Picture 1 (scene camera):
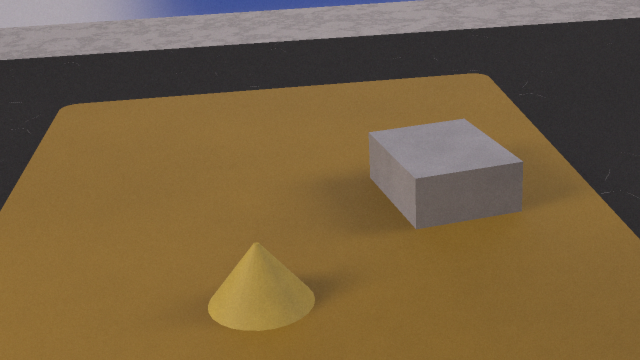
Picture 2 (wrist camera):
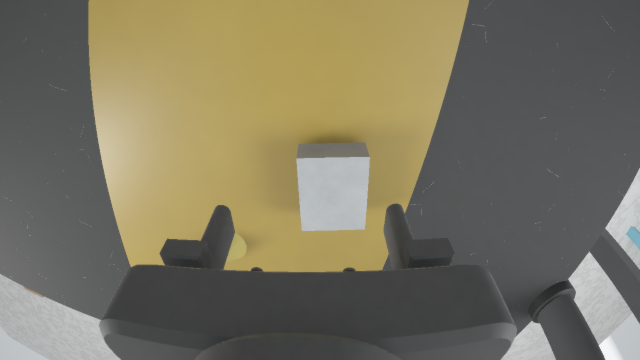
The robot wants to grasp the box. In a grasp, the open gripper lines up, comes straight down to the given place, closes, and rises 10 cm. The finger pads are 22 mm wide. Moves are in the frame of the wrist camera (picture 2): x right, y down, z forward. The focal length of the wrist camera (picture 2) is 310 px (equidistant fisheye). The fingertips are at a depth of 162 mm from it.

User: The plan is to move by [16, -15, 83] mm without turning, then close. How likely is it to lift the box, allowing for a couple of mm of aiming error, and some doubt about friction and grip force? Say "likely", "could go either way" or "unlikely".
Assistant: could go either way
